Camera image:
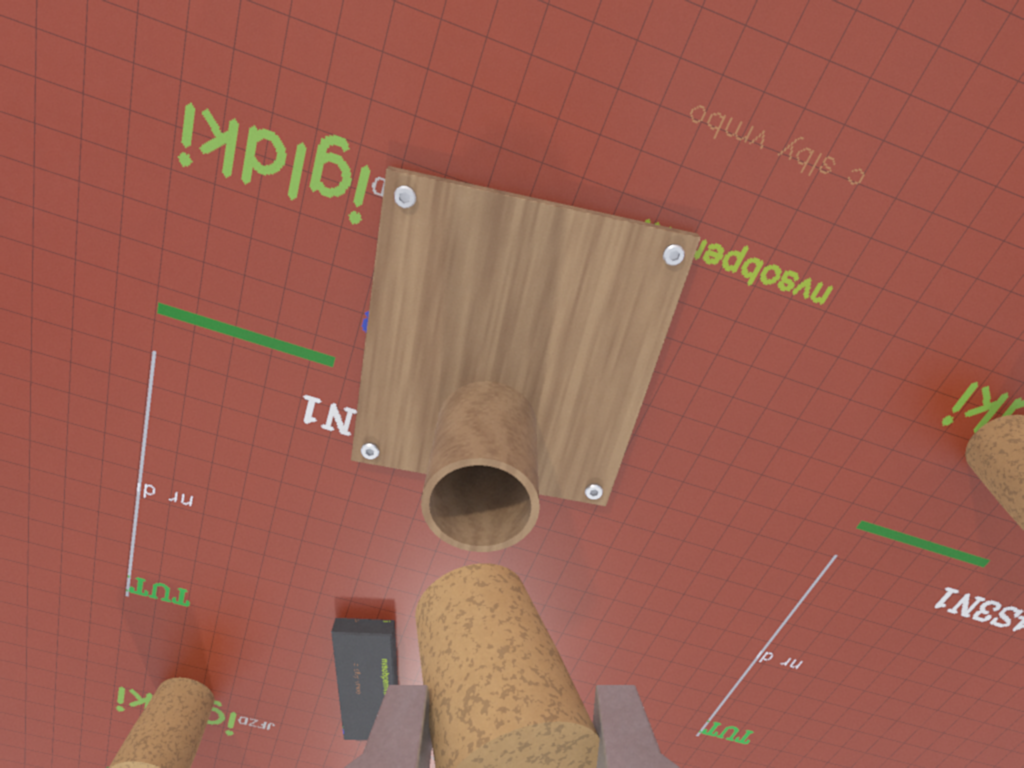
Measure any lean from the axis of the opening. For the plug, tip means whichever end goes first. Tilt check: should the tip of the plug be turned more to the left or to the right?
right
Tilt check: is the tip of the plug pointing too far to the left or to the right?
left
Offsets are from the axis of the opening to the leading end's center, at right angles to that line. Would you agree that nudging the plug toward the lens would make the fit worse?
Yes
